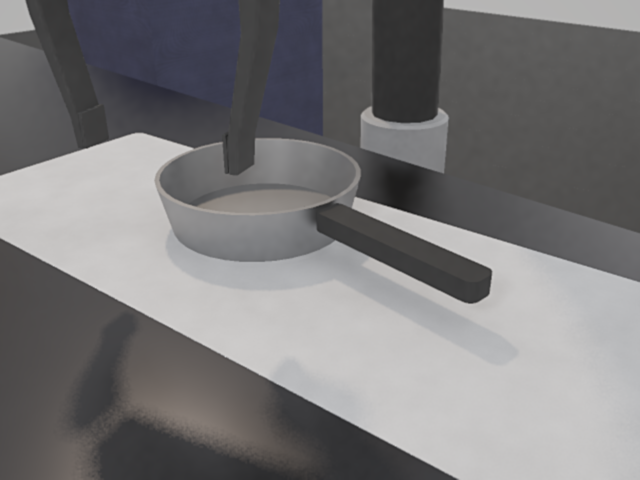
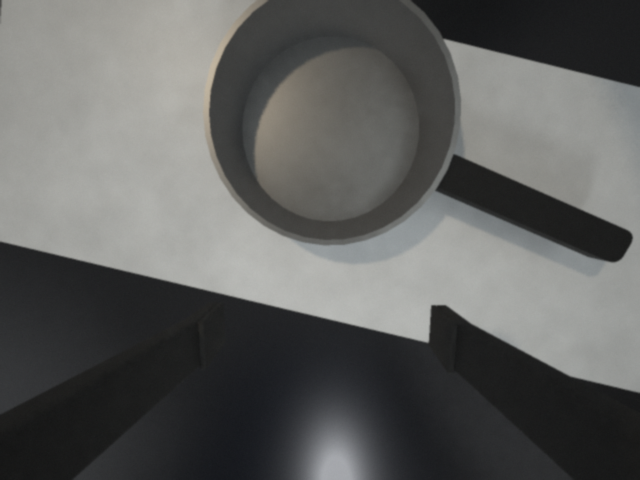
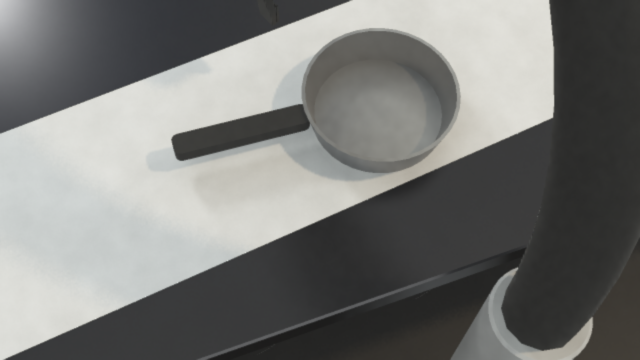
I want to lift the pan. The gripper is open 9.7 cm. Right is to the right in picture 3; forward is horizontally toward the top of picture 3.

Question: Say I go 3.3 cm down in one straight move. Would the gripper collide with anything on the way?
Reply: No
